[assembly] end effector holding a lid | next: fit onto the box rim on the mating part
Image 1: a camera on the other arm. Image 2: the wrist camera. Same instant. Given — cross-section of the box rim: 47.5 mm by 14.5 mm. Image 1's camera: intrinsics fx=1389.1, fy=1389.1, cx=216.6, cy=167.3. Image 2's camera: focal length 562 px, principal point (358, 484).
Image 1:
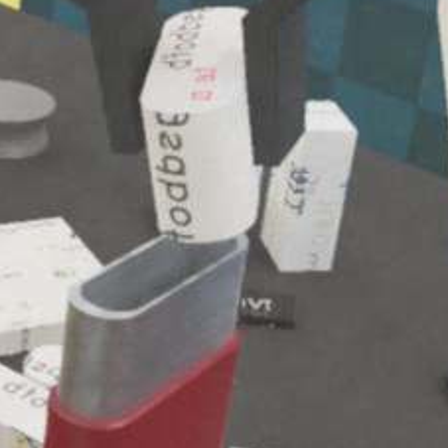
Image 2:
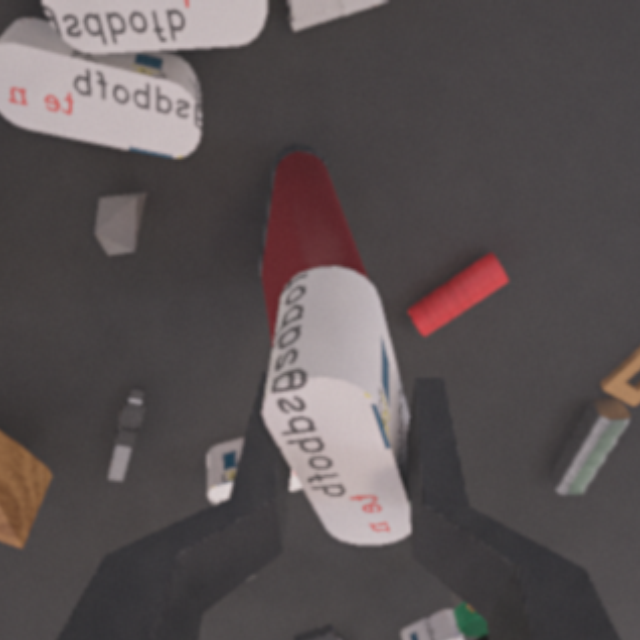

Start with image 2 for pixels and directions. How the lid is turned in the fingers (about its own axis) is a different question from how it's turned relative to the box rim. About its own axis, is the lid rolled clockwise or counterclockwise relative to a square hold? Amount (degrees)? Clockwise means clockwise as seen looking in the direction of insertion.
counterclockwise, 15°

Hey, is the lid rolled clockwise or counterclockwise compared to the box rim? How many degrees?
counterclockwise, 29°

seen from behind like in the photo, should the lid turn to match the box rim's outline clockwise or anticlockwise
clockwise

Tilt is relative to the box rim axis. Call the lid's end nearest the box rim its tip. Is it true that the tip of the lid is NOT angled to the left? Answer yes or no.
yes

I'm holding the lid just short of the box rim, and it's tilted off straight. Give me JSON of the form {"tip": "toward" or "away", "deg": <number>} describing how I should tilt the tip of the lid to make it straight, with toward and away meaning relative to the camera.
{"tip": "away", "deg": 4}

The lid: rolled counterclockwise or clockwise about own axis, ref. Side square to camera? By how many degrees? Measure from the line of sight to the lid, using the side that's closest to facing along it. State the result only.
counterclockwise, 16°

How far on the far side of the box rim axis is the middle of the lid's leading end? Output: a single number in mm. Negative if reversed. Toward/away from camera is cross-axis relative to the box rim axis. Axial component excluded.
-19.4

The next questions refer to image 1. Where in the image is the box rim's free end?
(162, 265)

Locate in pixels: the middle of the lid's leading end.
(215, 178)

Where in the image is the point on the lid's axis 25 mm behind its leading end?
(201, 62)

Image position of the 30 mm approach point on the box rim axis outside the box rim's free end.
(182, 122)

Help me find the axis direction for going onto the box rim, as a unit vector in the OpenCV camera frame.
[-0.13, 0.90, 0.42]

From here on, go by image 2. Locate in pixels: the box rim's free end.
(337, 411)

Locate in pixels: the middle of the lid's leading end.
(353, 373)

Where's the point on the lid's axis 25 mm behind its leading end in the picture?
(348, 472)

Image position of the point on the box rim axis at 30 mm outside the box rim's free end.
(360, 506)

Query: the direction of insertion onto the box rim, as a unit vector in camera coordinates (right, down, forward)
[-0.19, -0.75, 0.63]

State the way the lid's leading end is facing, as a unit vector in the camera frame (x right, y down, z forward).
[0.03, -0.83, 0.56]

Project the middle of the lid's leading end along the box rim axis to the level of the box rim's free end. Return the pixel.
(344, 342)

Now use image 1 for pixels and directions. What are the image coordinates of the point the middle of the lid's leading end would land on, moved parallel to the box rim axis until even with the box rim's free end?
(208, 226)
